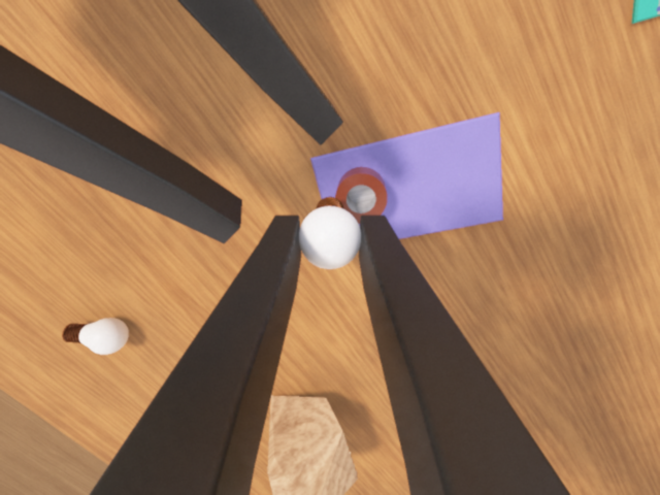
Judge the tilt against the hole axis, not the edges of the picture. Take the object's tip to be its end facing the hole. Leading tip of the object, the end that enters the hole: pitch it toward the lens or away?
Away

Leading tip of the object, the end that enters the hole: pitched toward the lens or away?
Toward the lens

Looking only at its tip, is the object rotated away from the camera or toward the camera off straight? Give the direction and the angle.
Toward the camera, 2.4°

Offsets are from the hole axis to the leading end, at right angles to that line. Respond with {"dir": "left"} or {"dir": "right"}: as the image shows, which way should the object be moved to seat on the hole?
{"dir": "right"}

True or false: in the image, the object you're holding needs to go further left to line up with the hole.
False

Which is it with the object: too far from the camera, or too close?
Too far from the camera, 3 mm.

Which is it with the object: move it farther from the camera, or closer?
Move it closer to the camera, 3 mm.

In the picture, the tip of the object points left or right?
left

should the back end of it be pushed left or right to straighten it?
left
